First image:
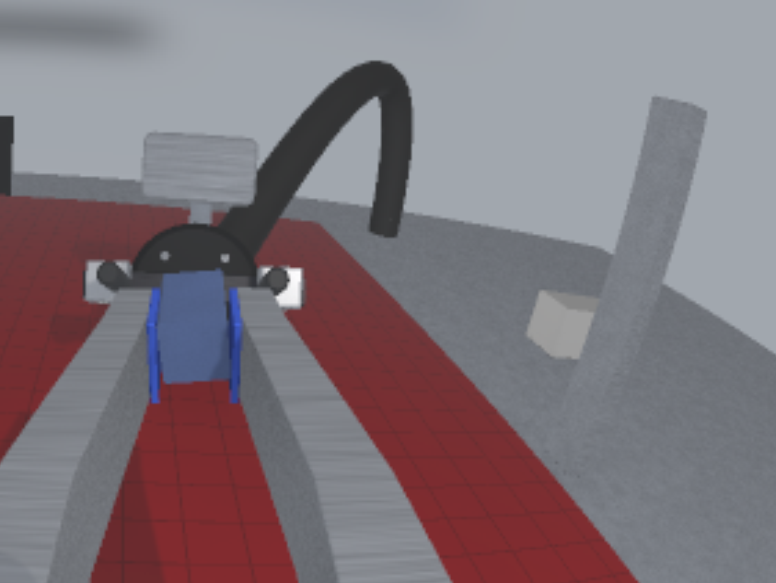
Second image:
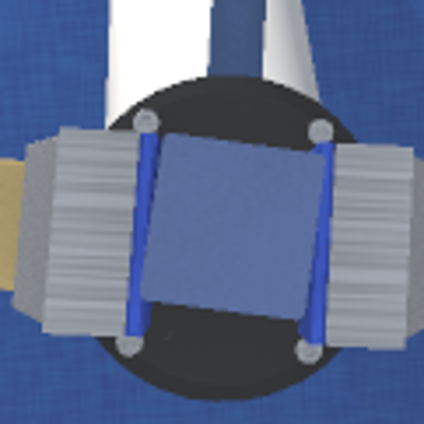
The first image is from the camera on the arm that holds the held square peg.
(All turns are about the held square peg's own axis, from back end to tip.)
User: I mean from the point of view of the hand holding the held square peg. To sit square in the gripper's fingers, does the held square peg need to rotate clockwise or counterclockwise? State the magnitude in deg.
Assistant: clockwise, 5°
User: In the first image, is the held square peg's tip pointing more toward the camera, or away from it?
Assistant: away
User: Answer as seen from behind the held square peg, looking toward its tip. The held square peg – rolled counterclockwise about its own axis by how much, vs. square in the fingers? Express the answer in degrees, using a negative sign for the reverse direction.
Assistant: 5
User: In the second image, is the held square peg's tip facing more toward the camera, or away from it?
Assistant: toward
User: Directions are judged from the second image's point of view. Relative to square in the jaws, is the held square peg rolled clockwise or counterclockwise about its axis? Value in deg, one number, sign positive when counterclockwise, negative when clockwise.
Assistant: -5
